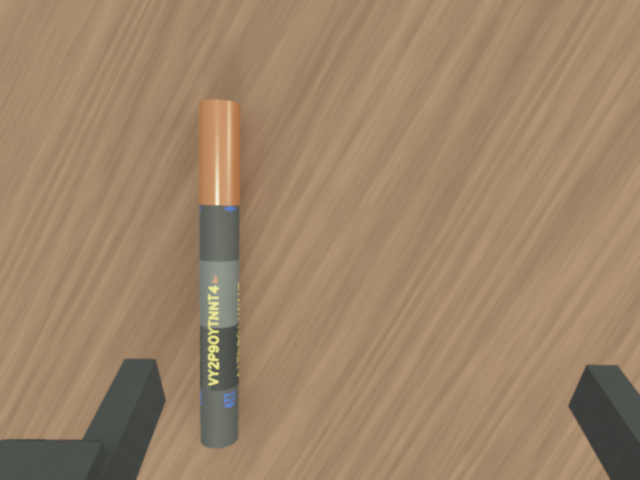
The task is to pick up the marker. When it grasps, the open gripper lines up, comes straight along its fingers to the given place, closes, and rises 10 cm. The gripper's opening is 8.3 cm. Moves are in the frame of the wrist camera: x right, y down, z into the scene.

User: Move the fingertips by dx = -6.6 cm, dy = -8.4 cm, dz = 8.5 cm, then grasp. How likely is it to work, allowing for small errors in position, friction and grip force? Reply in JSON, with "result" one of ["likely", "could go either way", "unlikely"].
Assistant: {"result": "likely"}

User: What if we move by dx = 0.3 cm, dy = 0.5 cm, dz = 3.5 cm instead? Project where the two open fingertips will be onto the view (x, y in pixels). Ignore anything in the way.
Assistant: [219, 355] and [513, 359]
